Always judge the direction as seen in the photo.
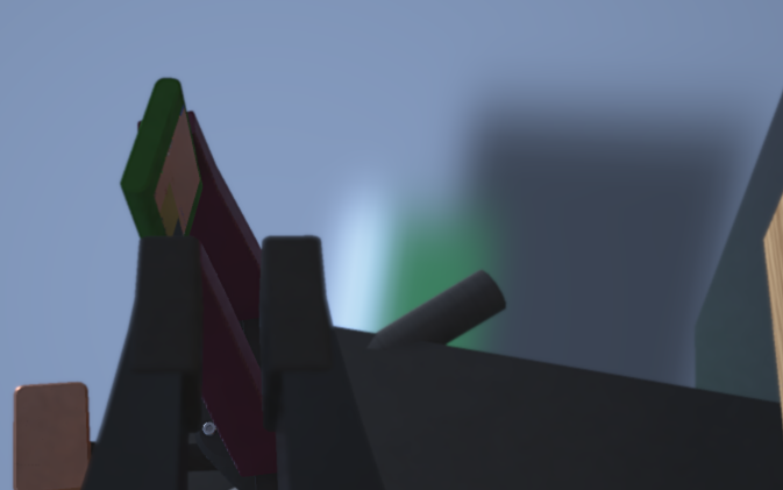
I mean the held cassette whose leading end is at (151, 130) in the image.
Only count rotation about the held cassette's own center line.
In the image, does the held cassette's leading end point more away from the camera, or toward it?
toward

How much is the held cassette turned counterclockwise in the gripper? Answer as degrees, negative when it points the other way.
-16
